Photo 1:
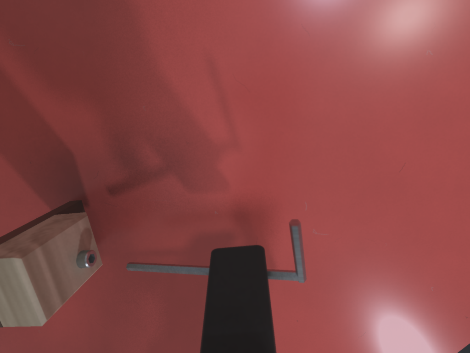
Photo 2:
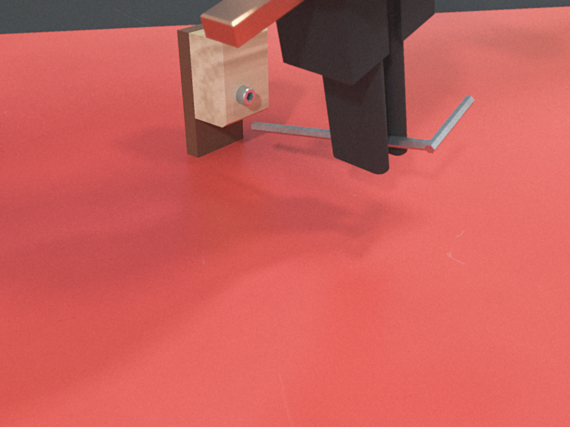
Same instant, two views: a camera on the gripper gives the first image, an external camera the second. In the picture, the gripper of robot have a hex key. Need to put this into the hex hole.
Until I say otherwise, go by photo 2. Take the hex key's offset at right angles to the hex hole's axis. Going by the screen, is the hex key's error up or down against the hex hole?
The error is down on the screen.
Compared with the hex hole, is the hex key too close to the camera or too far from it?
Too close
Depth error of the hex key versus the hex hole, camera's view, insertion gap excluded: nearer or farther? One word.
nearer
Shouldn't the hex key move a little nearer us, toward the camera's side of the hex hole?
No
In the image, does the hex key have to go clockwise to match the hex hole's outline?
Yes.
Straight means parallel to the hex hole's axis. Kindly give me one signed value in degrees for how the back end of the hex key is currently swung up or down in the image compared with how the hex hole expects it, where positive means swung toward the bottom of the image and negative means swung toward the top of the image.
-9°
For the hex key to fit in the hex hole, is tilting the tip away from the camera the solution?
No
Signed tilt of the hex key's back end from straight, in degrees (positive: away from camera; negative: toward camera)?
-4°
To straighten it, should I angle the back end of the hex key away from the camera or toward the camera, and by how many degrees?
Away from the camera, 4 degrees
